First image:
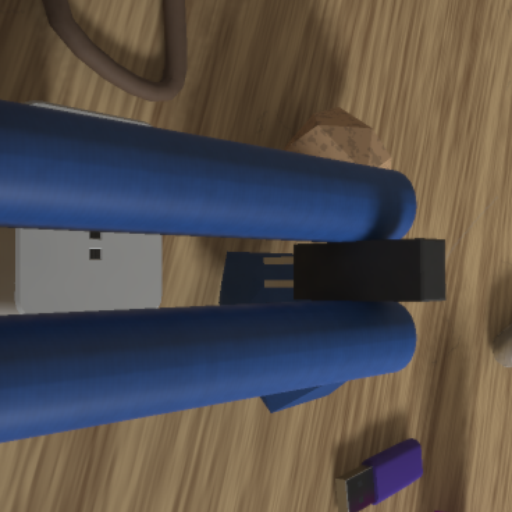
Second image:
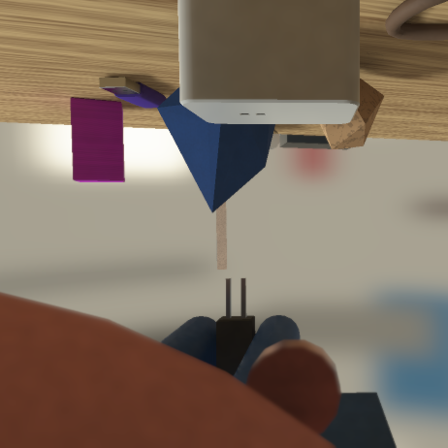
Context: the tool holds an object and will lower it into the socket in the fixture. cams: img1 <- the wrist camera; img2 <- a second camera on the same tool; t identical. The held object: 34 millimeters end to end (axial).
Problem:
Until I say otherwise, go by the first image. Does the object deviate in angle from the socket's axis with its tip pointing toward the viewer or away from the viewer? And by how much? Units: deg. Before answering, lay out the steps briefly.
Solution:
Tip at [267, 272]
30 mm back along its center line: [410, 270]
If it were straight, that would be at [426, 272]
The difference has a component of 15.1 px toward the viewer
At about 4.84 px/mm, that's 15.1 / 4.84 = 3.1 mm
Its tail end leans asin(3.1 / 30) = 6° that way, so its tip points away from the viewer
Answer: away, 6 degrees

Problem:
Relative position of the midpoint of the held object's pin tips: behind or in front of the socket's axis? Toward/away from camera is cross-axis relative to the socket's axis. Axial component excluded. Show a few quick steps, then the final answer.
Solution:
The first image: tip at [267, 272], socket at [95, 243]
The second image: tip at [236, 278], socket at [252, 114]
Let g be the gap along the axis, d the offset away from the first image's camera, and s the offset downward in the first image
s ≈ 5.0 mm
In the first image it looks 21.0 mm out along the axis: 0.5 g + 0.87 d - 0.03 s = 21.0
In the second image it looks 37.0 mm out along the axis: 0.98 g + 0.19 d + 0.04 s = 37.0
Solving: g = 37.0 mm, d = 3.1 mm
Answer: behind

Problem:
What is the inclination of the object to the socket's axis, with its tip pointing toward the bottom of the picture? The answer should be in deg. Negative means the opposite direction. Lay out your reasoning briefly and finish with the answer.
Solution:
Tip at [267, 272]
30 mm back along its center line: [410, 270]
If it were straight, that would be at [426, 272]
The difference has a component of 3.2 px toward the top of the picture
At about 7.53 px/mm, that's 3.2 / 7.53 = 0.4 mm
Its tail end leans asin(0.4 / 30) = 1° that way, so its tip points toward the bottom of the picture
Answer: 1
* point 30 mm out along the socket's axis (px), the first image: [215, 240]
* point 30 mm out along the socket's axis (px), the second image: [254, 250]
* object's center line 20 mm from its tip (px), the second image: [236, 365]
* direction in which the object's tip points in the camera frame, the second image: [-0.02, -1.00, 0.06]
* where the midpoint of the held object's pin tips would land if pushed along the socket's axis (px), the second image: [233, 117]
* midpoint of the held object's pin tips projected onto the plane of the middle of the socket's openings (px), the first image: [116, 272]

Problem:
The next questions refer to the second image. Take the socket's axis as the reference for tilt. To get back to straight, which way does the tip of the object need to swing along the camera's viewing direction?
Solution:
Toward the camera

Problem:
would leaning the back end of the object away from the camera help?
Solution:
yes
